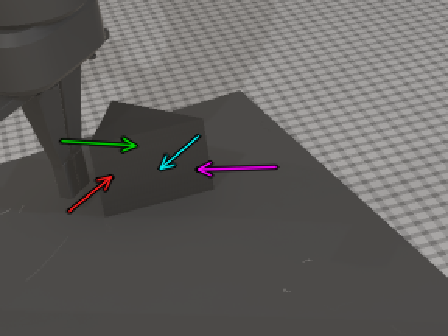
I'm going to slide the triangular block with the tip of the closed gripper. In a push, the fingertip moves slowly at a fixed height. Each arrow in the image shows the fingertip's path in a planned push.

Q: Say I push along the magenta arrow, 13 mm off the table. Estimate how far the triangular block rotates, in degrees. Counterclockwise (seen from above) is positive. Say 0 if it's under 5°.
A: 0
